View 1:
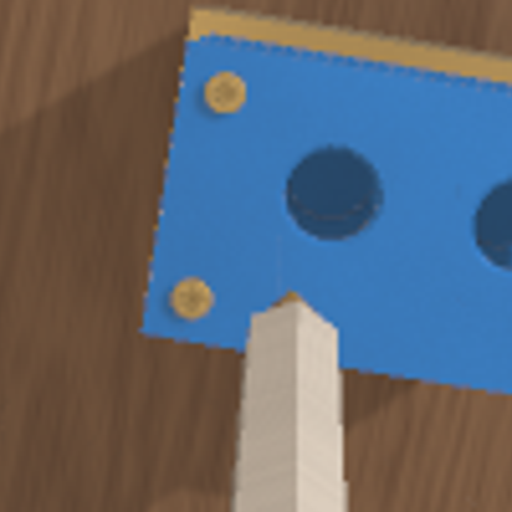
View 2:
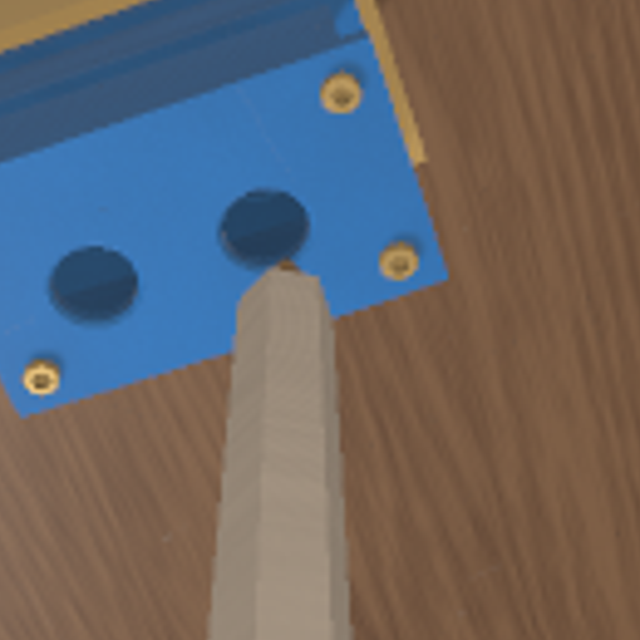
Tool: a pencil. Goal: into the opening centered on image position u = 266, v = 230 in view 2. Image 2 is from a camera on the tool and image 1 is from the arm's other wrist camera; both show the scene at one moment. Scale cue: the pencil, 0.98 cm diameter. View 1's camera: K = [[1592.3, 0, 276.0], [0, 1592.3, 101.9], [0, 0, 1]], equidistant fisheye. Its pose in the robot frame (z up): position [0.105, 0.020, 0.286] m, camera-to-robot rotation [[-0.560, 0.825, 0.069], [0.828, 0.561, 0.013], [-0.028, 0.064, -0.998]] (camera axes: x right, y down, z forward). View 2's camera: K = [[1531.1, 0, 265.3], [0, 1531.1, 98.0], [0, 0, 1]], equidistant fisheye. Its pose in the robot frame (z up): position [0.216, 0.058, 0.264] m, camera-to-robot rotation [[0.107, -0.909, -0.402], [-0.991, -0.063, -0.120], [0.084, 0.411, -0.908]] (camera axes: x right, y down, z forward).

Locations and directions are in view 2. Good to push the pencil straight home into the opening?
Not yet. Swing the pencil's back end 4° right and 10° farther from the camera, pivoting on its leading end. Move the pencil 1.6 mm left and 8.7 mm farther from the camera. Then slide it straight in.
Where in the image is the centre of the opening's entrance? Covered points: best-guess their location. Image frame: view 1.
[331, 196]
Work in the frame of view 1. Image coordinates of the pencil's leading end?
[291, 294]
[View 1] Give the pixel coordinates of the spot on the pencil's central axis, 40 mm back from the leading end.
[287, 471]
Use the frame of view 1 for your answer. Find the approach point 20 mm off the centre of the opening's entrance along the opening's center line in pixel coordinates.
[332, 219]
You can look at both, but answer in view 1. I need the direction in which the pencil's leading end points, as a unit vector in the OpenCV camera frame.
[0.02, -0.26, 0.97]
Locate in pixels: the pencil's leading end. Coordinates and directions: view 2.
[286, 262]
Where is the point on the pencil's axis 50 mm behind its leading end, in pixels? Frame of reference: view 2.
[283, 484]
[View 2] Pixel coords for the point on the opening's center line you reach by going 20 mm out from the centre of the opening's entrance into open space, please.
[281, 315]
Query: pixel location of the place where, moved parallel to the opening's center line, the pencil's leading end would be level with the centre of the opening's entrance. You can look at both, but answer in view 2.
[268, 167]
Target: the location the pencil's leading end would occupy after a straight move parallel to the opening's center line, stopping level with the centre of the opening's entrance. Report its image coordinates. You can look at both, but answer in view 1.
[295, 259]
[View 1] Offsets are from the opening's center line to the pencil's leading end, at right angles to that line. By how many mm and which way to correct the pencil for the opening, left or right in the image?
4.3 mm right
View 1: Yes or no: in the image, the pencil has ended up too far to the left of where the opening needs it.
Yes
